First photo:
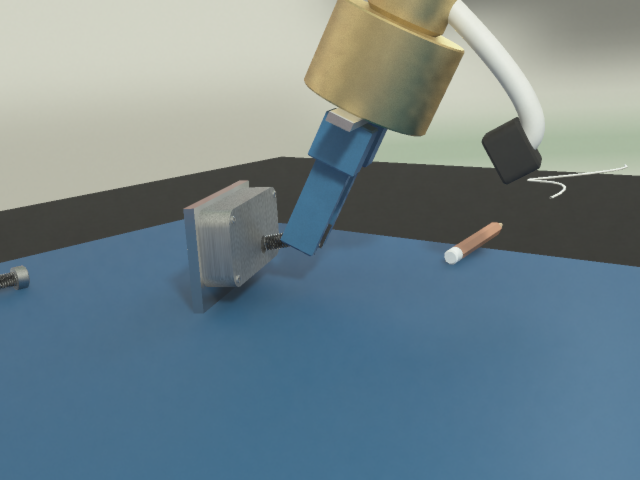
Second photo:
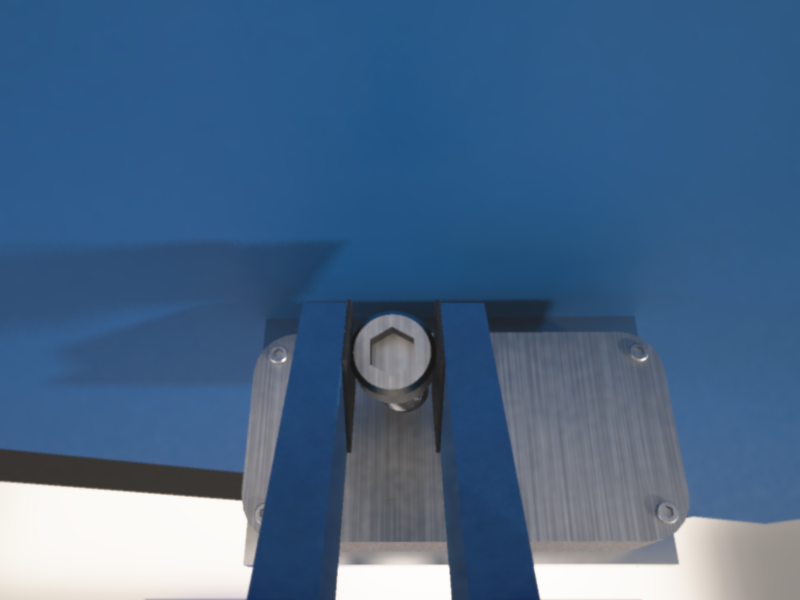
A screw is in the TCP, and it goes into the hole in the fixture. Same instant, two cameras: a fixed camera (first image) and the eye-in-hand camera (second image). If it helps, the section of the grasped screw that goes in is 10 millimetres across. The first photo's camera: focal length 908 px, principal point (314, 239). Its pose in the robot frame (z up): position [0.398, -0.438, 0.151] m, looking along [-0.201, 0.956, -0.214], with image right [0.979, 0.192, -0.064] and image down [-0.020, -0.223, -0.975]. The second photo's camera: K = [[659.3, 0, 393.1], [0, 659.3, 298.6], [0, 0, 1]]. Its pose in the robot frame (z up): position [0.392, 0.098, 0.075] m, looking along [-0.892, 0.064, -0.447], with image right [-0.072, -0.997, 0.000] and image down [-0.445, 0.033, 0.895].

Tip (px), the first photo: (266, 242)
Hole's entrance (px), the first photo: (263, 244)
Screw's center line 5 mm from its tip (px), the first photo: (273, 241)
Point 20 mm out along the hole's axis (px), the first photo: (293, 244)
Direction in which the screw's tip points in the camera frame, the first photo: [-0.96, 0.14, 0.24]
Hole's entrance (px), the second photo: (403, 387)
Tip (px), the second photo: (401, 389)
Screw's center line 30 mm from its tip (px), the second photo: (393, 356)
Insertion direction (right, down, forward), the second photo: [0.02, 0.45, 0.89]
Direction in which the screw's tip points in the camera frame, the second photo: [0.06, 0.33, 0.94]
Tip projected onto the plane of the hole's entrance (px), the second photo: (401, 392)
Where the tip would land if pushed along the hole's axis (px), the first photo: (263, 242)
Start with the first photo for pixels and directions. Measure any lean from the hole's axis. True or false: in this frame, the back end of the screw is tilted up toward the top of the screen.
True
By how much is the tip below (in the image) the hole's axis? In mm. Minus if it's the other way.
-1.0
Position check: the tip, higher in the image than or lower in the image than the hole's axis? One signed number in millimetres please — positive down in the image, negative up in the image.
-1.0
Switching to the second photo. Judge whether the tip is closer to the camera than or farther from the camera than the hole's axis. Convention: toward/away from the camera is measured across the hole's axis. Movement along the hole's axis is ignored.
Closer
